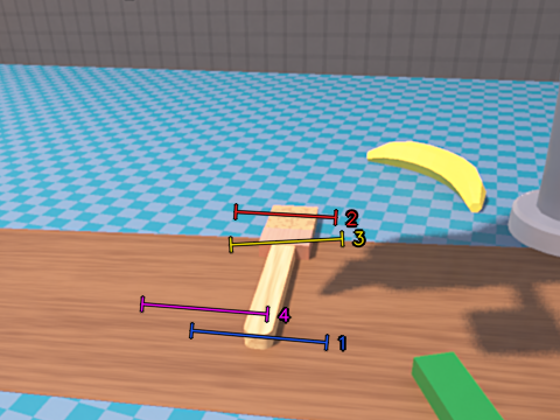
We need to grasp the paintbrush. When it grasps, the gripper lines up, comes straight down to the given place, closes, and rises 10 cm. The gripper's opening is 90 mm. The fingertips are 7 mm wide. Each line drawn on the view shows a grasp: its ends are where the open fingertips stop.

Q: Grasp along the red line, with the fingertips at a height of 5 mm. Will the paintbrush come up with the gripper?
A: Yes.
